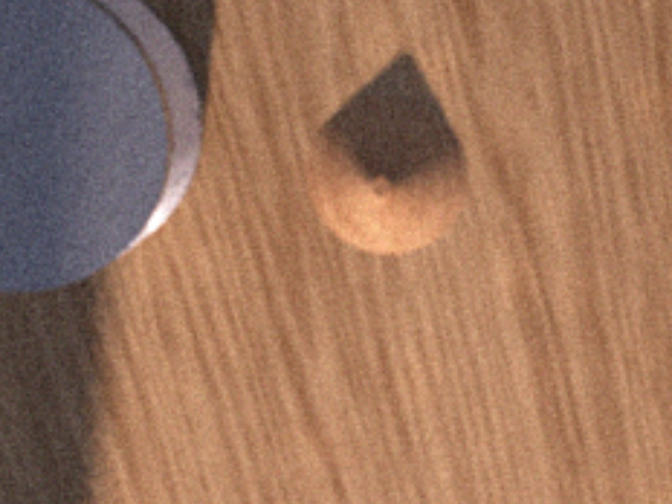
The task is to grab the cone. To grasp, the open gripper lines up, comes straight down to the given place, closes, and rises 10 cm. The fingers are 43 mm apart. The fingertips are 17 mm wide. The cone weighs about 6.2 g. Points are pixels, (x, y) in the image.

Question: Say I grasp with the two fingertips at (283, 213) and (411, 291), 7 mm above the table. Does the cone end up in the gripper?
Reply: No
